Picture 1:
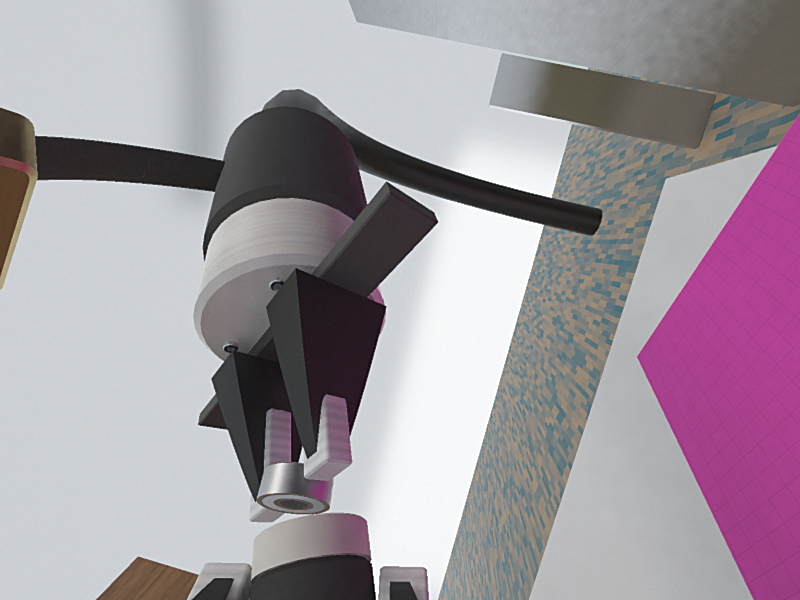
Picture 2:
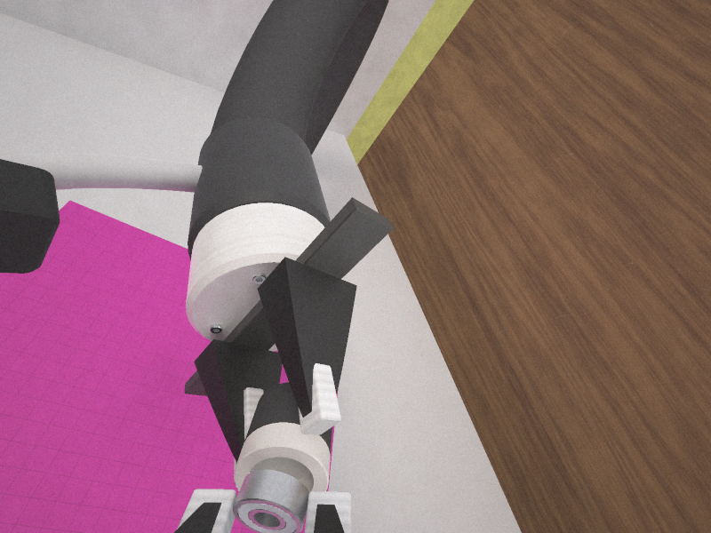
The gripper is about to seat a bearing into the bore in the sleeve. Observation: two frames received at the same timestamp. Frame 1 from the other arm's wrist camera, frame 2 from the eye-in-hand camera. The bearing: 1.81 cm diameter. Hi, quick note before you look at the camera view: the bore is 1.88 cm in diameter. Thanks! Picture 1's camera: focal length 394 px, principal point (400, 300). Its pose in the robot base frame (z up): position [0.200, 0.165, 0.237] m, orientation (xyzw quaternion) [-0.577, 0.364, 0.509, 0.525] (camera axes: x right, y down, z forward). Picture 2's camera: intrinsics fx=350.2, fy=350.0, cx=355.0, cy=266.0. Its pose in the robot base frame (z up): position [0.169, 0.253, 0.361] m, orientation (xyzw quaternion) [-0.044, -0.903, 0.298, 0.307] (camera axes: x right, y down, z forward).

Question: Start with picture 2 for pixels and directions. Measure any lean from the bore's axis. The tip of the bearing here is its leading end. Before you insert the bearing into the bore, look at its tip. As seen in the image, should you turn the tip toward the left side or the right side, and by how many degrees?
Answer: The left side, 7.0 degrees

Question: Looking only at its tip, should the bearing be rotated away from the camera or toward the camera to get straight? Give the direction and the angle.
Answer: Away from the camera, 10.7°

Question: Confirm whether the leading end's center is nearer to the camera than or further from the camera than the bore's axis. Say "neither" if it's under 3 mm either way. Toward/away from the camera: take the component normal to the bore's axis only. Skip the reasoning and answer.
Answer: nearer

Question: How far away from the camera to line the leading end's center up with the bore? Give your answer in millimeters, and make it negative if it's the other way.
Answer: 5
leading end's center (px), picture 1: (293, 504)
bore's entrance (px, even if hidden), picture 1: (312, 531)
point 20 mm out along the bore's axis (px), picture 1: (309, 452)
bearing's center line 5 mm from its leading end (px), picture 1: (297, 483)
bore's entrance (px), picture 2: (281, 481)
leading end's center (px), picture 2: (276, 489)
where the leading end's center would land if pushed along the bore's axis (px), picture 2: (281, 468)
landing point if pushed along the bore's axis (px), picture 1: (293, 532)
